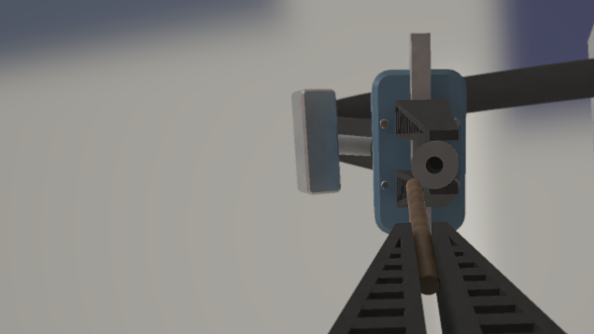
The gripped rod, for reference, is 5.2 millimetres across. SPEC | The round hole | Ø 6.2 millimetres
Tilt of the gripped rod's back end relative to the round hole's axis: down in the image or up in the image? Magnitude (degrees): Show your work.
Tip at (413, 185)
50 mm back along its center line: (423, 250)
If it were straight, that would be at (397, 206)
The difference has a component of 44.6 px down in the image
At about 4.07 px/mm, that's 44.6 / 4.07 = 11.0 mm
Its back end leans asin(11.0 / 50) = 13° that way, so its tip points up in the image
So: 13° down
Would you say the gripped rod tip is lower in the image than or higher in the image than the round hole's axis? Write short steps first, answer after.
Tip at (413, 185), round hole at (434, 165)
Gap along the axis ≈ 13.2 mm
Pushed straight in, it lands at (416, 182)
Its miss has a component of 17.2 px down in the image
Scale that way ≈ 2.82 px/mm
Offset = 17.2 / 2.82 = 6.1 mm
So: lower
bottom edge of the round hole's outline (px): (434, 174)
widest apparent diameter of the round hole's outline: 18 px
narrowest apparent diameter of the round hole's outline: 17 px
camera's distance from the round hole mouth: 18.6 cm
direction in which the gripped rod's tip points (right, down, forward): [-0.01, -0.39, 0.92]
